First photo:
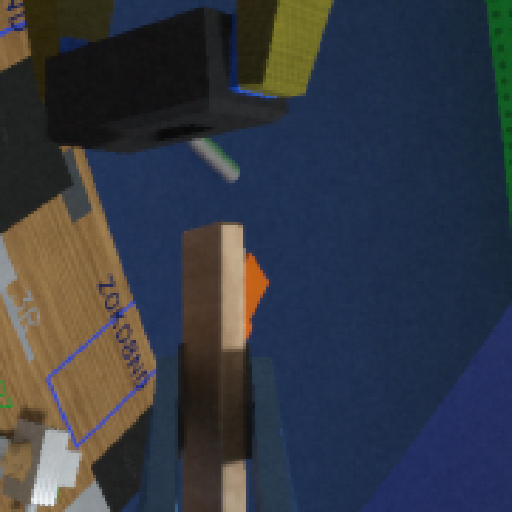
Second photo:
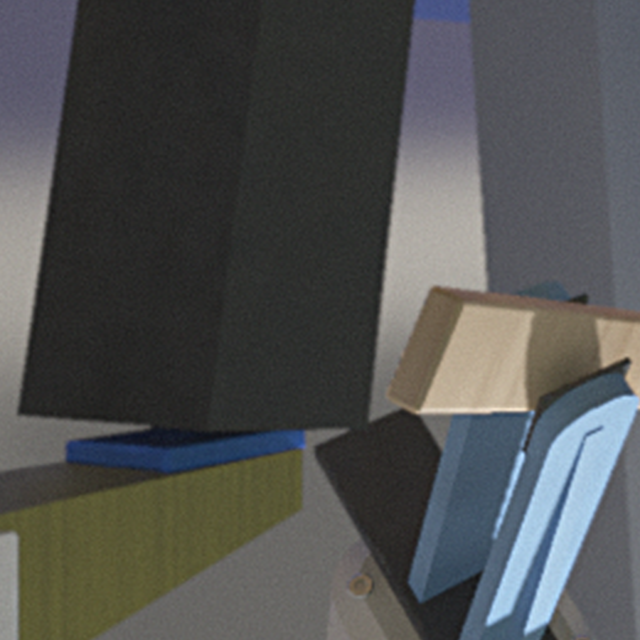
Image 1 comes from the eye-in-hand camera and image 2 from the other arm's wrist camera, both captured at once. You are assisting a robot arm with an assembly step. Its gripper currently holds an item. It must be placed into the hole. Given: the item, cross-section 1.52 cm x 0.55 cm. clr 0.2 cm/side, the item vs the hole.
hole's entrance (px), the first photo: x=169, y=133
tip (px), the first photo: x=212, y=227
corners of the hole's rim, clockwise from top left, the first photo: x=121, y=138, x=189, y=123, x=219, y=128, x=152, y=142
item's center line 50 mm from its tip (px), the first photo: x=213, y=485
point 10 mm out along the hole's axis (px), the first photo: x=173, y=180
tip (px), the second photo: x=421, y=348
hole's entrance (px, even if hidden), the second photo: x=316, y=217
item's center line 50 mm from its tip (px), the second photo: x=629, y=359
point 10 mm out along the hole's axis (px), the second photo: x=388, y=230
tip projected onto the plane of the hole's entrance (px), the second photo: x=272, y=338
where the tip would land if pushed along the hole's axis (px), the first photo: x=204, y=120
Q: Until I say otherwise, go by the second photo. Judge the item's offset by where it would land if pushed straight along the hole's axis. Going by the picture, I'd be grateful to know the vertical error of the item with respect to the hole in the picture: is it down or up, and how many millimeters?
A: Down, 13.4 mm
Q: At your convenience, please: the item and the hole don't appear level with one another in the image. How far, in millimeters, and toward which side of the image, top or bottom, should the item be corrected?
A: Toward the top, 13.4 mm
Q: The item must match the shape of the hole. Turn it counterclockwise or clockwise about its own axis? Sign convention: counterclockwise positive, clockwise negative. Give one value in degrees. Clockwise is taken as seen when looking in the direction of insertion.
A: -20
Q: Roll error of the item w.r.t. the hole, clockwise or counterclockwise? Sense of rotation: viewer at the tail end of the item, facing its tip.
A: counterclockwise
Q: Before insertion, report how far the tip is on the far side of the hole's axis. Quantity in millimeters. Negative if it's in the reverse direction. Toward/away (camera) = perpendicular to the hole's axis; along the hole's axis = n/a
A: 3.2
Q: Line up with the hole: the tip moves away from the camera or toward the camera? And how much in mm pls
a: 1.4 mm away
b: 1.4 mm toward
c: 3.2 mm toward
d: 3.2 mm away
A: c
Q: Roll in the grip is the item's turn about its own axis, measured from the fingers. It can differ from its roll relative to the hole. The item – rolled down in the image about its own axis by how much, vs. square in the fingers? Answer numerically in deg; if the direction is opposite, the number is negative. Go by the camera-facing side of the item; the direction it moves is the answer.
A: -29
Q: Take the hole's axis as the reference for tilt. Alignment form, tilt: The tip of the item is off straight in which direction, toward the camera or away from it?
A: The tip is off straight by 7° toward the camera.
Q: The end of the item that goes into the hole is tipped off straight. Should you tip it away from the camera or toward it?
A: away
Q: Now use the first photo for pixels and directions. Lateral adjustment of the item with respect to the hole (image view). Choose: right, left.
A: Left
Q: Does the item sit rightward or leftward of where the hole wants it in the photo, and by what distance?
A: Rightward, 7.2 mm
